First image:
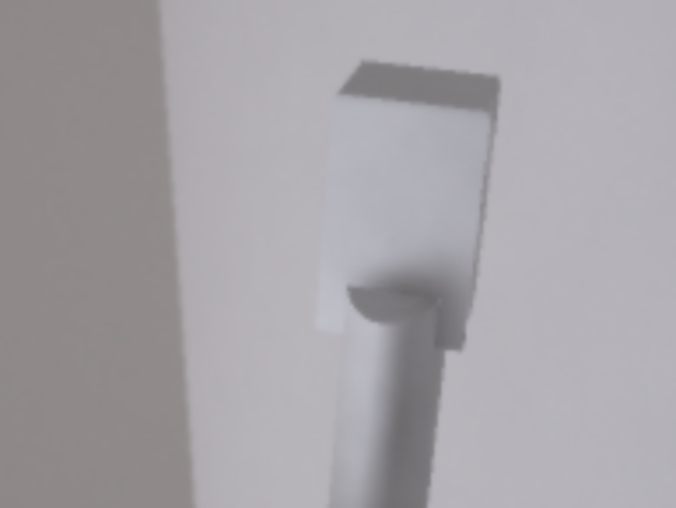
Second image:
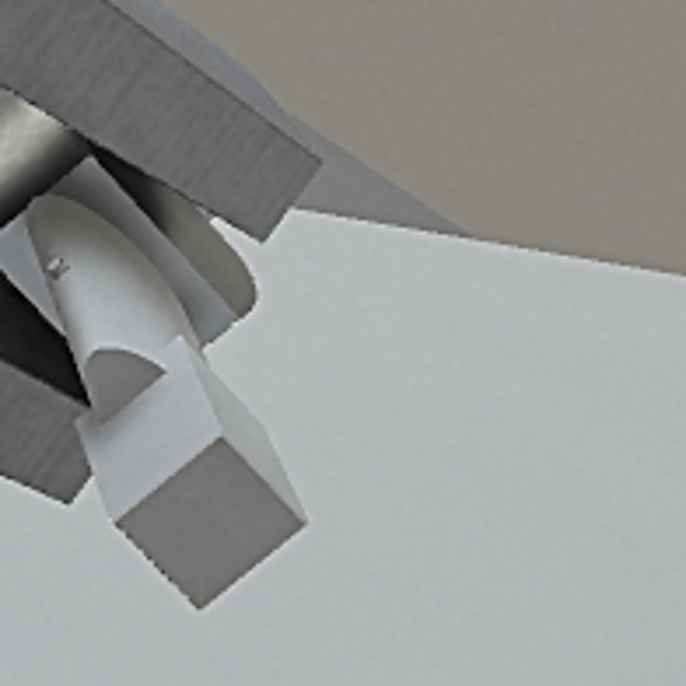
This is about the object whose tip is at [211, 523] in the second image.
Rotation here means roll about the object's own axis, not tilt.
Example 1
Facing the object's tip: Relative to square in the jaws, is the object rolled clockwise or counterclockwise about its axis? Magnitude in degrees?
Clockwise, 15 degrees

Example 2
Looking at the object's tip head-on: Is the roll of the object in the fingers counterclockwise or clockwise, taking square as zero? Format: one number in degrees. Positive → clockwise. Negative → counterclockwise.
+15

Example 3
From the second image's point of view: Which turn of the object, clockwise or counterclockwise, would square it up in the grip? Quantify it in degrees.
Counterclockwise, 15 degrees

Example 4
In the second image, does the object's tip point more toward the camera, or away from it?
Toward

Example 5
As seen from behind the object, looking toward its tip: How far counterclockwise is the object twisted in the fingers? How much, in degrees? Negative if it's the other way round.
+15
